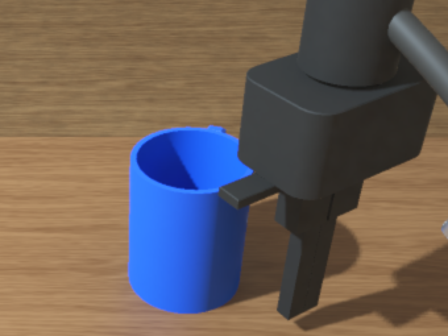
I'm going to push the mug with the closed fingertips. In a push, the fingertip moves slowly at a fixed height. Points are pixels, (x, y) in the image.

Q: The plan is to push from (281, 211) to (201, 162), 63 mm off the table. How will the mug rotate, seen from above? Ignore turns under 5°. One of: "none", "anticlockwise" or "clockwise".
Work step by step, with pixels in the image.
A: In the image, it goes mostly left.
The center of mass is at (189, 222). Projected to the push's height, it's at (191, 194).
The push's line passes above the center of mass.
Pushing left, above the center of mass, turns it counterclockwise.
Answer: anticlockwise
